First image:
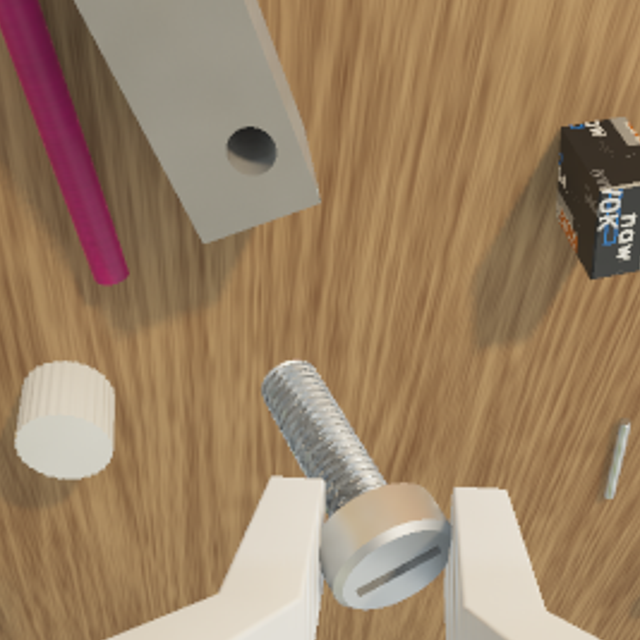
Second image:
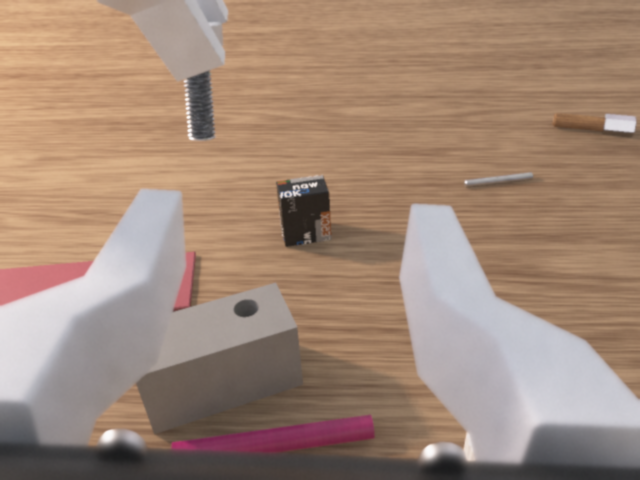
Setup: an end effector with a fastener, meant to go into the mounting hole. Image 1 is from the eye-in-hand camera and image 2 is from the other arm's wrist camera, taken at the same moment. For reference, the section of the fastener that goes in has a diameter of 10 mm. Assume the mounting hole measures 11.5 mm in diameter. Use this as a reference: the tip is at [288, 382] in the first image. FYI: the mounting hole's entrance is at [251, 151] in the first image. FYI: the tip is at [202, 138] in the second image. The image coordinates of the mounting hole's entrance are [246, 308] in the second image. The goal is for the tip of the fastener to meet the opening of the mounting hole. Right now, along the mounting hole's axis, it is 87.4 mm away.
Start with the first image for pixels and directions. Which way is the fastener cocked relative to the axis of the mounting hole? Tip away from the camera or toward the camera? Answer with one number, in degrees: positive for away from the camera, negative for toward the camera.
-4

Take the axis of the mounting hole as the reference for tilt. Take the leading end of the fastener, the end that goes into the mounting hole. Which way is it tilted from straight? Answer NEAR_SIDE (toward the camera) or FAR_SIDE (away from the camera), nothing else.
NEAR_SIDE

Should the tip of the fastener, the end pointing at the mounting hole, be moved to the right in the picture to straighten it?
Yes

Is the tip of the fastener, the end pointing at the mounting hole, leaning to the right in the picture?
No

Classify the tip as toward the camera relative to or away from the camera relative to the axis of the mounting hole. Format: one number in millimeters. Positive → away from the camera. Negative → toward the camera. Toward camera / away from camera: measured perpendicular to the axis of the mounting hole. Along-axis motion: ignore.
-5.6

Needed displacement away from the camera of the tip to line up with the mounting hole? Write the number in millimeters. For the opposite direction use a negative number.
5.6
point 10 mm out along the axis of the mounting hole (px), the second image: [243, 292]
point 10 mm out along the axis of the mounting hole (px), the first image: [254, 173]
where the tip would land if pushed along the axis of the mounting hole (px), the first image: [250, 127]
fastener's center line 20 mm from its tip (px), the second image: [198, 82]
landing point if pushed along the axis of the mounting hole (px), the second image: [233, 308]
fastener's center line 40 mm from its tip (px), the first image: [397, 569]

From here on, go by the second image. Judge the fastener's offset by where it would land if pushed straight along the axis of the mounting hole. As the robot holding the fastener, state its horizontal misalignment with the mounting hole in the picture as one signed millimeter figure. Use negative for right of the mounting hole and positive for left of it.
+5.5 mm

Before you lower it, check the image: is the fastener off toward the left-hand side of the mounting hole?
Yes

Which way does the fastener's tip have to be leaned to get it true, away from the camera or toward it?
Away

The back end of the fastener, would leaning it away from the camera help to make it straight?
No
